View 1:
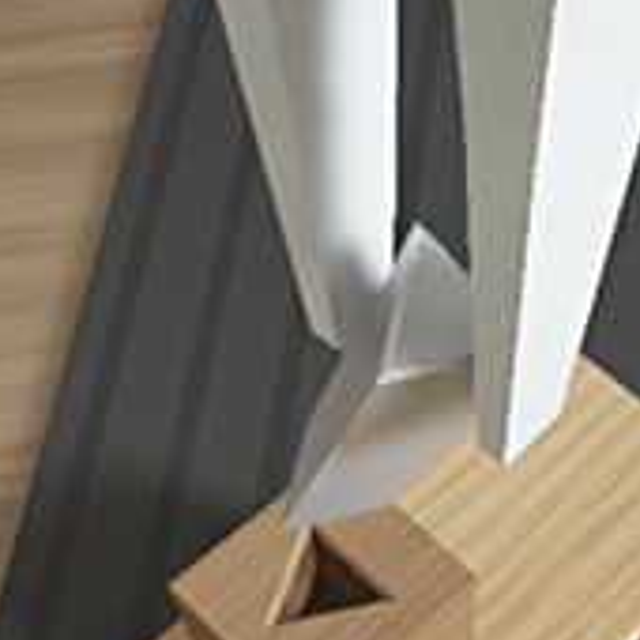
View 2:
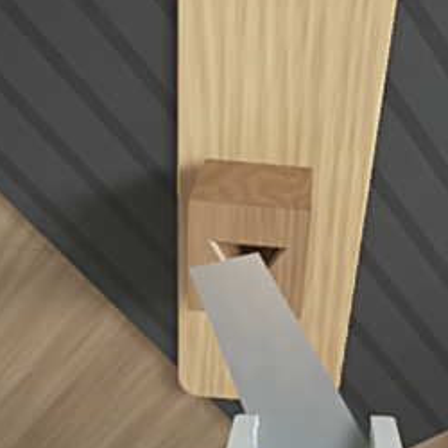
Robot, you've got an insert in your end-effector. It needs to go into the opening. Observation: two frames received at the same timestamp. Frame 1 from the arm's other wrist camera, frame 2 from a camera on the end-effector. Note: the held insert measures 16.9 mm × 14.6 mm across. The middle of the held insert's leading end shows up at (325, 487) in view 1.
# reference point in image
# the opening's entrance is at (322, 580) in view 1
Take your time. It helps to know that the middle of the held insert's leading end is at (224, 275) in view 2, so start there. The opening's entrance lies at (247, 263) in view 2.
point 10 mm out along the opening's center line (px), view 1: (316, 547)
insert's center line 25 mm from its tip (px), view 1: (359, 438)
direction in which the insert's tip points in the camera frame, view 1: [-0.24, 0.14, 0.96]
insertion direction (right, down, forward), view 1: [0.02, 0.45, 0.89]
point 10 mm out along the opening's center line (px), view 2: (242, 284)
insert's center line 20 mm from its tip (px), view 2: (249, 328)
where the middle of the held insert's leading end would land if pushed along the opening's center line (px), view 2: (232, 242)
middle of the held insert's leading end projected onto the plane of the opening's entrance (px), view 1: (333, 539)

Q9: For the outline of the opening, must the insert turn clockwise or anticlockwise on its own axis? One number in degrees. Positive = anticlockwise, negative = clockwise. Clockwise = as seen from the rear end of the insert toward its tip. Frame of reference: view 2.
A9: -5.2

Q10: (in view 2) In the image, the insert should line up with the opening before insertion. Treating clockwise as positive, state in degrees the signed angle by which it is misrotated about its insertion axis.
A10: -5.2°

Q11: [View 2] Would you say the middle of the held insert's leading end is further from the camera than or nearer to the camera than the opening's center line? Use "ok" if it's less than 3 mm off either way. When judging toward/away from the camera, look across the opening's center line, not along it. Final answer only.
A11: nearer

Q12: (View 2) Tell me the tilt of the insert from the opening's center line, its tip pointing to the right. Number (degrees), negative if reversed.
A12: -23.3

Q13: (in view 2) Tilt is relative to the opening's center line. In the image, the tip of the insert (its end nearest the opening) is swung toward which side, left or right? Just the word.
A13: left

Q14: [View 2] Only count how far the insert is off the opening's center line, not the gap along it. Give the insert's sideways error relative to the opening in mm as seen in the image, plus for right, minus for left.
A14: -5.0 mm

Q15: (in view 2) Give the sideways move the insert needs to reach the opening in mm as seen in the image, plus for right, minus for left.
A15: +5.0 mm
